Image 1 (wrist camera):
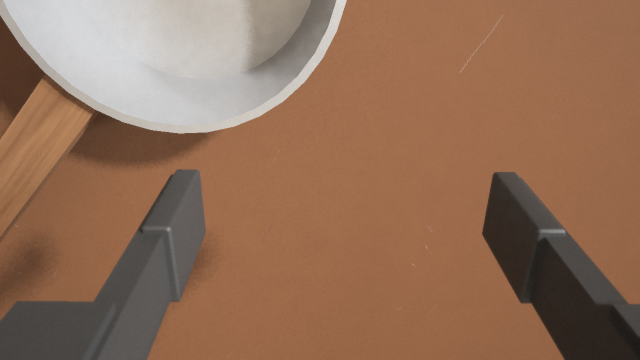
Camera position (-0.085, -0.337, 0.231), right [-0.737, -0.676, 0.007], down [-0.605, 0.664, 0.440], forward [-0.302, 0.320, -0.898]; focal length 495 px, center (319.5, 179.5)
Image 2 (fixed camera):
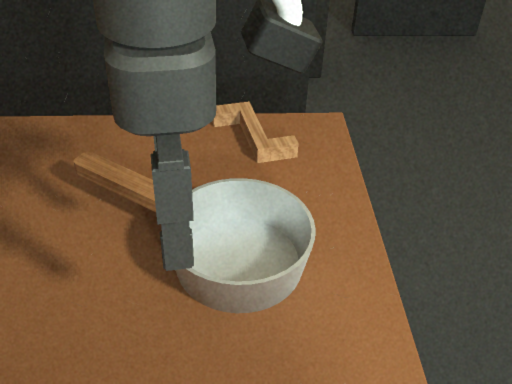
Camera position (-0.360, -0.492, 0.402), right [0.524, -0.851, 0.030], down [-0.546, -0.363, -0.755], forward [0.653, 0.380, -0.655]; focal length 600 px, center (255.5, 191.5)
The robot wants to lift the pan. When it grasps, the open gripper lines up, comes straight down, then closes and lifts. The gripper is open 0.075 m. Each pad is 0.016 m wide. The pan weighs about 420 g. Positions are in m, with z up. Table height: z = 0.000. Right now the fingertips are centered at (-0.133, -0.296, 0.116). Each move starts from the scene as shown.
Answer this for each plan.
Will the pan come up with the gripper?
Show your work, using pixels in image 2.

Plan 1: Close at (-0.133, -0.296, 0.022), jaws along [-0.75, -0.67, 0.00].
Open fingertips: (177, 271) and (185, 347)
Their height above the table: 0.022 m
Way in: a finger hits the pan at (169, 251).
Answer: No

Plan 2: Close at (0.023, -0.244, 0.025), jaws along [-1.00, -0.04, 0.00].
Open fingertips: (214, 198) and (253, 157)
Their height above the table: 0.025 m
Way in: a finger hits the pan at (213, 182).
Answer: No
